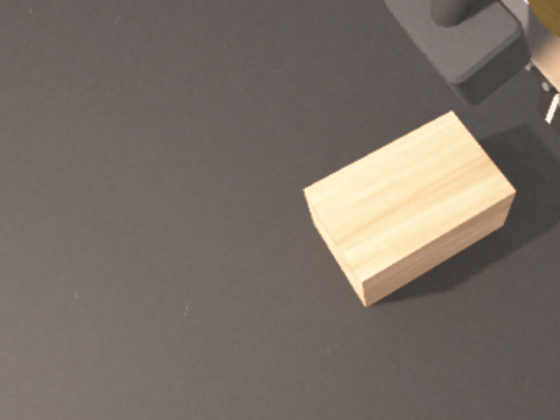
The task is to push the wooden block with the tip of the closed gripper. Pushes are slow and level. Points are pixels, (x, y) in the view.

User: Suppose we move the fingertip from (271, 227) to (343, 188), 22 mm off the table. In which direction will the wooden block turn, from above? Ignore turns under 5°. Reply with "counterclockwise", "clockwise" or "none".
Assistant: clockwise
